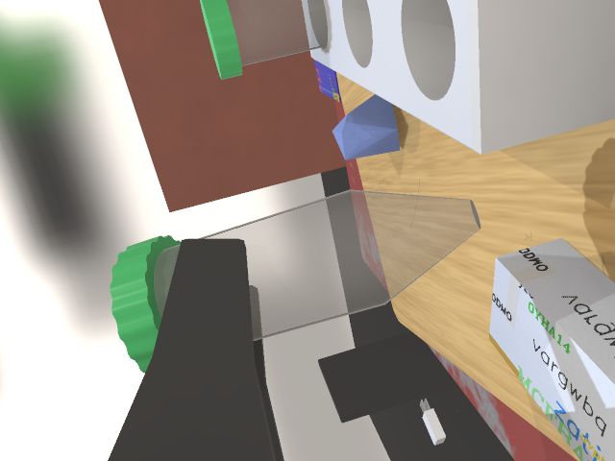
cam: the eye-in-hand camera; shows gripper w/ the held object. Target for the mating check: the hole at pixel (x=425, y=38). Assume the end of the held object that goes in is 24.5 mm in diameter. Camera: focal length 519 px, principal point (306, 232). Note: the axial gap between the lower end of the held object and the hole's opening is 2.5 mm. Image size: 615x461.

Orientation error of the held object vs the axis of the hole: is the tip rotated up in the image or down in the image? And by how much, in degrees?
Up, 4°
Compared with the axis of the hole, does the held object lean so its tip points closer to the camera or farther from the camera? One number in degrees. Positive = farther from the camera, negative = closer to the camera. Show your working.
If it were straight, the held object would be seen about 65° from end-on
It's seen about 82° from end-on
Its back end leans 82 - 65 = 17° farther from the camera, so its tip points closer to the camera
Answer: -17
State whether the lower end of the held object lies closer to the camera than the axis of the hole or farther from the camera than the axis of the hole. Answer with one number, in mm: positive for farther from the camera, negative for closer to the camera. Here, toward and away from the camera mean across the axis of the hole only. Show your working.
Tip at (475, 214), hole at (425, 38)
Gap along the axis ≈ 2.5 mm
Pushed straight in, it lands at (487, 211)
Its miss has a component of 23.8 px closer to the camera
Scale that way ≈ 2.19 px/mm
Offset = 23.8 / 2.19 = 10.9 mm
Answer: -10.9
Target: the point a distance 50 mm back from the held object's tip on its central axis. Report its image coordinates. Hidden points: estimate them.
(242, 284)
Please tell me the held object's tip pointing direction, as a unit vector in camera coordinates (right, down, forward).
[0.94, -0.29, -0.18]
